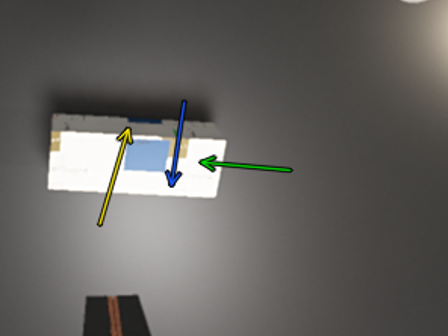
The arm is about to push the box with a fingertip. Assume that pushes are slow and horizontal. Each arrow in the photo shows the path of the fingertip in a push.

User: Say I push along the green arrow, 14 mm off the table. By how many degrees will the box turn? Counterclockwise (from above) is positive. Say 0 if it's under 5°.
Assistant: 0

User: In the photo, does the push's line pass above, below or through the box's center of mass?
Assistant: Through it

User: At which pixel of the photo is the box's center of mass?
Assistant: (133, 155)

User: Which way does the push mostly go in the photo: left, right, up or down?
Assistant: left
